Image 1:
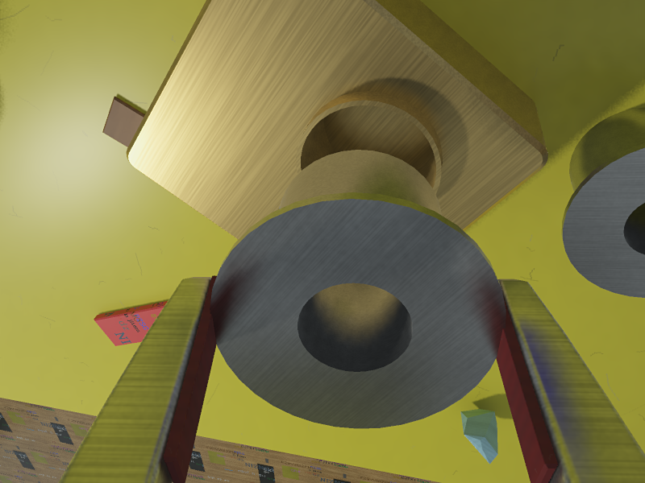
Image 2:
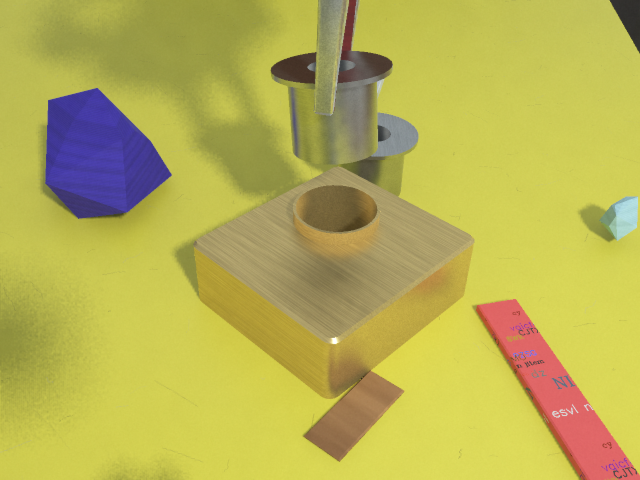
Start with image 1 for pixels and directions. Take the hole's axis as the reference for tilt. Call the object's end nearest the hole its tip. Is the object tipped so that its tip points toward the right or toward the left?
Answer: Its tip points toward the left.

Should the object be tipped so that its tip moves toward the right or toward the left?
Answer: Its tip should move toward the right.

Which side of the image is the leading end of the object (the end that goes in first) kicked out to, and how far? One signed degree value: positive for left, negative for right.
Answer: 6°

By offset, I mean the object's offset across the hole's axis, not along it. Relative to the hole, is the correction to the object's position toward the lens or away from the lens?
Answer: Away from the lens

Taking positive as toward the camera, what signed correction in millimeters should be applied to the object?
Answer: -2 mm

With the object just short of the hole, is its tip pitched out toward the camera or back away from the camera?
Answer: Back away from the camera

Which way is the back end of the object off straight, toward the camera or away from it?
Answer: Toward the camera, by 7°.

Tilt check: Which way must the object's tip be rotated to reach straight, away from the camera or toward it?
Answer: The tip must be rotated 7° toward the camera.

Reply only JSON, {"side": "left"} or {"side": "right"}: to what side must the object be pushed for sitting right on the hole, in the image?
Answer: {"side": "left"}
